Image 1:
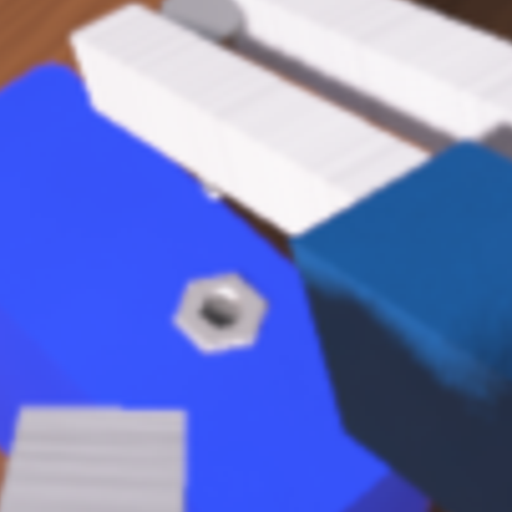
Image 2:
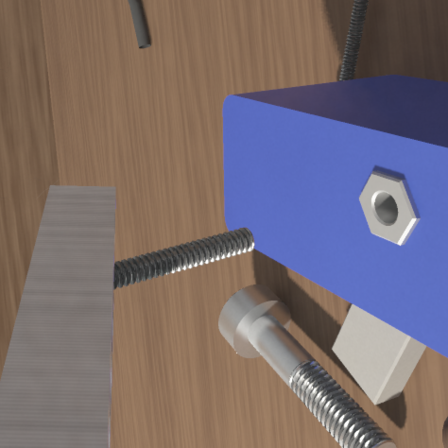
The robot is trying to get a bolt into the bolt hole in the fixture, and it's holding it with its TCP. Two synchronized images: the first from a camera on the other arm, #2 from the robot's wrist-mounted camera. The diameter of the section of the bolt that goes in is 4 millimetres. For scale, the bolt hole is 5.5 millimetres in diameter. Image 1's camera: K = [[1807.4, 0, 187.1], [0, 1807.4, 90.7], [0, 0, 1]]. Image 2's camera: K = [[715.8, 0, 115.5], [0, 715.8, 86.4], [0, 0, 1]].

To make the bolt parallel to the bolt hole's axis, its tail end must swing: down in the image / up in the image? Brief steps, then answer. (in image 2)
Tip at (248, 238)
20 mm back along its center line: (135, 269)
If it were straight, that would be at (135, 263)
The difference has a component of 5.8 px down in the image
At about 6.94 px/mm, that's 5.8 / 6.94 = 0.8 mm
Its tail end leans asin(0.8 / 20) = 2° that way, so its tip points up in the image
Final answer: Up

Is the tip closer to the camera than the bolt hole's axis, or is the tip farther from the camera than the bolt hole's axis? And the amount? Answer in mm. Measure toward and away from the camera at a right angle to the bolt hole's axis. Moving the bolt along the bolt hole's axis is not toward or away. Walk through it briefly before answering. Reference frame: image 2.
Image 2: tip at (248, 238), bolt hole at (384, 208)
Image 1: tip at (217, 184), bolt hole at (221, 309)
Let g be the gap along the axis, d the offset away from image 2's camera, and s the offset downward in image 2
s ≈ 0.1 mm
In image 2 it looks 21.2 mm out along the axis: 0.74 g + 0.67 d = 21.2
In image 1 it looks -0.2 mm across the axis (right is positive): -0.91 d - 0.4 s = -0.2
Solving: g = 28.5 mm, d = 0.2 mm
Final answer: 0.2 mm farther
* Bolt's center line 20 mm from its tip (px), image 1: (207, 84)
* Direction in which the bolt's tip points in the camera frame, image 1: [0.07, 0.63, 0.77]
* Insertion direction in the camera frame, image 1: [0.02, 0.65, 0.76]
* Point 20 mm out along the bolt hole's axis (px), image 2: (291, 228)
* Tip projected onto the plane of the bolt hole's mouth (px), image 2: (383, 208)
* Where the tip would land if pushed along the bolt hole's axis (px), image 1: (219, 309)
